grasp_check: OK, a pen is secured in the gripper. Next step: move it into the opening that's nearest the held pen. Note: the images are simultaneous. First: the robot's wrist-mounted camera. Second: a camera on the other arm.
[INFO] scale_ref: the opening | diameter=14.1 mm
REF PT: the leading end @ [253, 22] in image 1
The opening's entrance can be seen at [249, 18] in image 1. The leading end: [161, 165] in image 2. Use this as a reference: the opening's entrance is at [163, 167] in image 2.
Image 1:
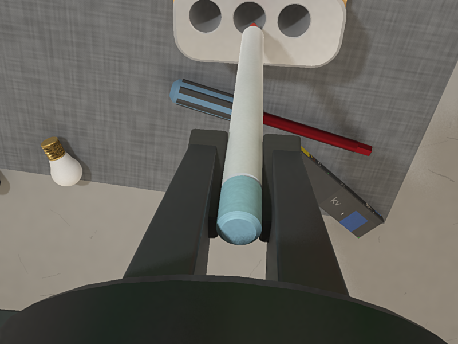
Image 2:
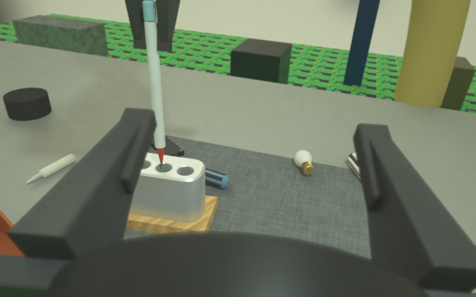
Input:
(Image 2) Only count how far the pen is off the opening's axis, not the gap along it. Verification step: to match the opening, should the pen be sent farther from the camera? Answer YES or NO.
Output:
NO

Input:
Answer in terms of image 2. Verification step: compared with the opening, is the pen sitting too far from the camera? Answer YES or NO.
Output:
YES

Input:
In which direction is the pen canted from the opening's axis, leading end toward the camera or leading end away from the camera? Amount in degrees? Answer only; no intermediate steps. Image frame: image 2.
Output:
0°

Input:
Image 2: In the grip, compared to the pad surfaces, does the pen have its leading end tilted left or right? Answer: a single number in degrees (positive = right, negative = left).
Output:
0
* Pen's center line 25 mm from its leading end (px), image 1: [252, 42]
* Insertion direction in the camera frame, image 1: [0.07, -0.57, 0.82]
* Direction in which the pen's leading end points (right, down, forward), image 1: [0.07, -0.57, 0.82]
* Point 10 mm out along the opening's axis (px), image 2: [163, 157]
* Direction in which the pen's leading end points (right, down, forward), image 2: [-0.05, 0.86, 0.51]
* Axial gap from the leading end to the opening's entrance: 1.5 mm
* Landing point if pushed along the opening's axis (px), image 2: [161, 166]
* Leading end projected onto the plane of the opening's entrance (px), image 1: [254, 21]

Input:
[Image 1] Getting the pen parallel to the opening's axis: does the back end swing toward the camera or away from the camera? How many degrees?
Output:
0°
